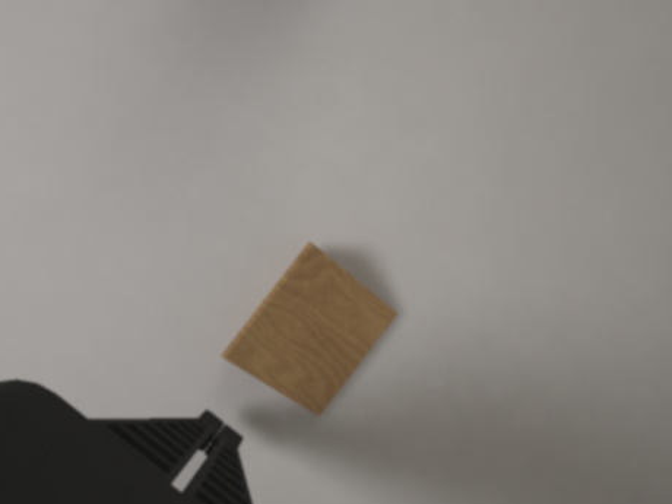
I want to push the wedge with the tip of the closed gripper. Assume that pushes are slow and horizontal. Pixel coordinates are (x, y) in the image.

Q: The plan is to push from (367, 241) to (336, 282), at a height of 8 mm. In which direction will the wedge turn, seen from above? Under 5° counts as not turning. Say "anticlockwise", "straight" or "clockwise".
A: straight
